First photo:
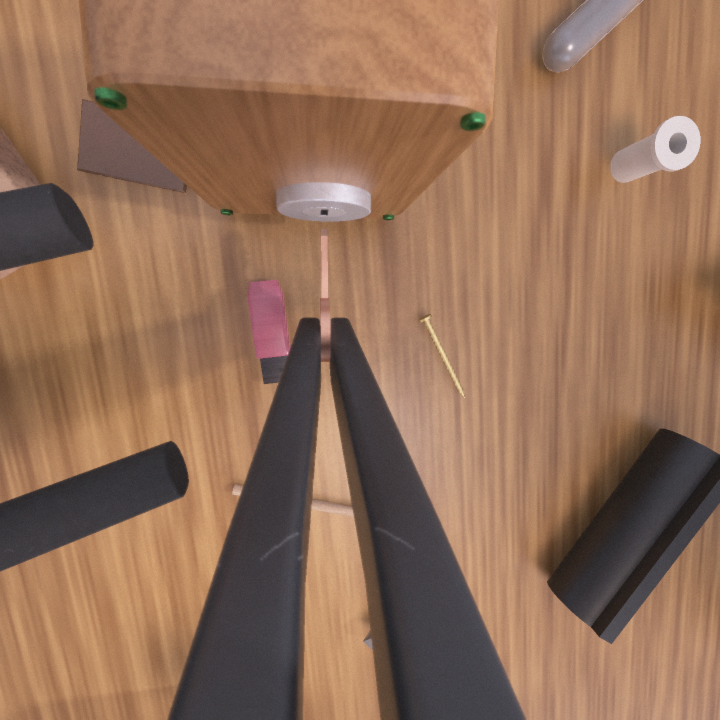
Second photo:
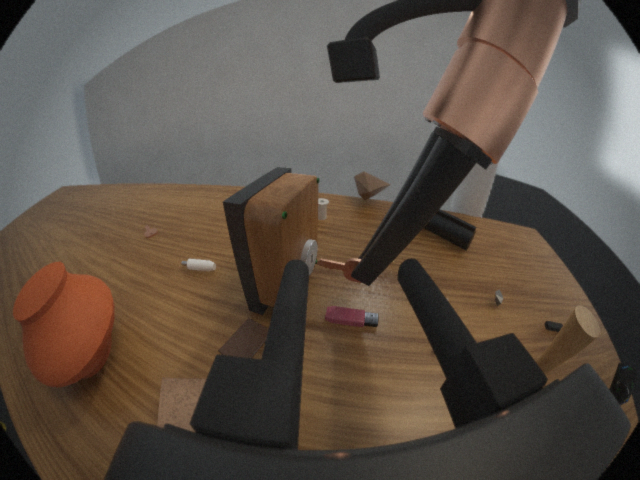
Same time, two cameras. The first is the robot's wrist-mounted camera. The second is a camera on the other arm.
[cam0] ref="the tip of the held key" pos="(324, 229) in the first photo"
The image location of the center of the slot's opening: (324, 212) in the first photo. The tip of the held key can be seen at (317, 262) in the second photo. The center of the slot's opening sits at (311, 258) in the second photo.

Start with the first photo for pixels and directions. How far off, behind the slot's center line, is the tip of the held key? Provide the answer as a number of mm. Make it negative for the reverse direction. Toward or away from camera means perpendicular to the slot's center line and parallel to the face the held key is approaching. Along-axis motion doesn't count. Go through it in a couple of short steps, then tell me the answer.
The first photo: tip at (324, 229), slot at (324, 212)
The second photo: tip at (317, 262), slot at (311, 258)
Let g be the gap along the axis, d the offset away from the first photo's camera, and s the offset to the right in the first photo
s ≈ -0.2 mm
In the first photo it looks 5.5 mm out along the axis: 0.98 g + 0.21 d = 5.5
In the second photo it looks 2.2 mm across the axis (down is positive): 0.75 d - 0.66 s = 2.2
Solving: g = 5.0 mm, d = 2.8 mm
So: 2.8
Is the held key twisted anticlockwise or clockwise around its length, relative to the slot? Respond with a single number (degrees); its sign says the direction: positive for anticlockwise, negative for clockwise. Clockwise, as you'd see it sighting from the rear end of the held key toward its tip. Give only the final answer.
0
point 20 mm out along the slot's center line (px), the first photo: (324, 272)
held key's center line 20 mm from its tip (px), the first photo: (324, 287)
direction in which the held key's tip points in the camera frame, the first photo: [0.01, -0.99, -0.16]
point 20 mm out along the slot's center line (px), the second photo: (334, 263)
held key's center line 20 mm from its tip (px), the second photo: (340, 267)
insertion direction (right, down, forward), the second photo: [-0.95, -0.18, 0.24]
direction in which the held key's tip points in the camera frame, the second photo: [-0.95, -0.18, 0.24]
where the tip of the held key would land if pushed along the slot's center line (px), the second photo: (311, 261)
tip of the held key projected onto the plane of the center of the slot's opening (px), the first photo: (323, 214)
